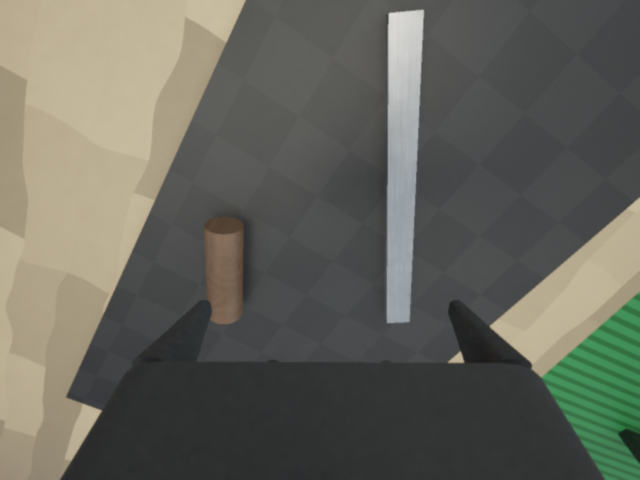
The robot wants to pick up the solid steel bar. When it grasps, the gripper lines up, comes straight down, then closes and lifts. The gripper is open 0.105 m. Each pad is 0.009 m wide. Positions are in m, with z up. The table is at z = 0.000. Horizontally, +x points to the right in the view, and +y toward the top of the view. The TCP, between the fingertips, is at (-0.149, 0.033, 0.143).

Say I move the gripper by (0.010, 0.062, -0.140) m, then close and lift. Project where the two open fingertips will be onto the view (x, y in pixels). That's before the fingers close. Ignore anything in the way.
(268, 108) and (419, 106)

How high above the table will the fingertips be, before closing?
0.003 m

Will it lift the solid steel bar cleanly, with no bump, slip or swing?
No.

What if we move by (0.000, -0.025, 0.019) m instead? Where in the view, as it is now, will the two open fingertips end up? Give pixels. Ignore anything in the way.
(207, 379) and (451, 380)

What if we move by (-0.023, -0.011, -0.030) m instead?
(186, 286) and (383, 286)

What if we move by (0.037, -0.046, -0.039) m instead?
(301, 325) and (478, 326)

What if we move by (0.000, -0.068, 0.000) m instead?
(229, 406) and (426, 407)
